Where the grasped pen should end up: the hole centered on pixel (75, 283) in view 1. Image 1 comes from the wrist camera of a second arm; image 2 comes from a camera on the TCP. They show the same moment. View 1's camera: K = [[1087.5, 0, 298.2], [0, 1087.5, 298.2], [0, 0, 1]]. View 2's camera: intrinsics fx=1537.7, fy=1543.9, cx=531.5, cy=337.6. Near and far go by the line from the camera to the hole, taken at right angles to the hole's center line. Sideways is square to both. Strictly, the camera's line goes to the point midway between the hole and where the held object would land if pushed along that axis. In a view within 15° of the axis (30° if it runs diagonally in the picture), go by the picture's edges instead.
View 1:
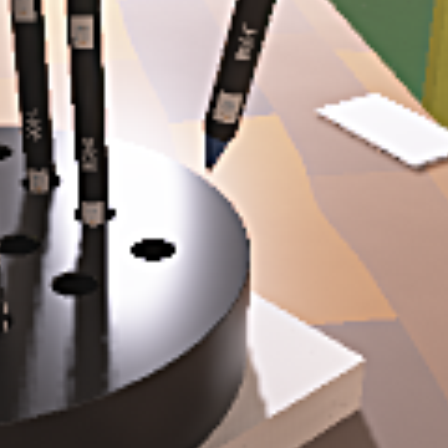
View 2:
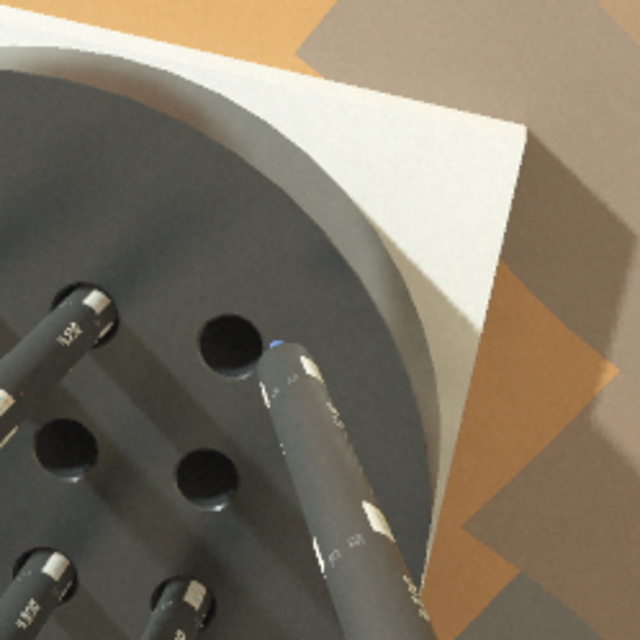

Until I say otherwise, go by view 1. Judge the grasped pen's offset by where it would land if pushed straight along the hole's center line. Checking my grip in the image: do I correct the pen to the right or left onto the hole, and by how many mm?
Left, 34.0 mm
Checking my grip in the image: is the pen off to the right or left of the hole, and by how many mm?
Right, 34.0 mm
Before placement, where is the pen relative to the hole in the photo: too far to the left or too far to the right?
It's too far to the right.
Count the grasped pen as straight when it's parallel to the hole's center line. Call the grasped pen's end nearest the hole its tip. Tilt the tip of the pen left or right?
Right
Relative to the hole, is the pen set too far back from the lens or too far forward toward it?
Too far back from the lens, 14.8 mm.
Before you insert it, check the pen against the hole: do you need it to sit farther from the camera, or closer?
Closer
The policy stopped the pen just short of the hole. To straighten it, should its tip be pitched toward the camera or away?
Its tip should be pitched toward the camera.
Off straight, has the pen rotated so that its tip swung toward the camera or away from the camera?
Away from the camera
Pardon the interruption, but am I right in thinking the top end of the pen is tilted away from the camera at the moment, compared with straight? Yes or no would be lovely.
No
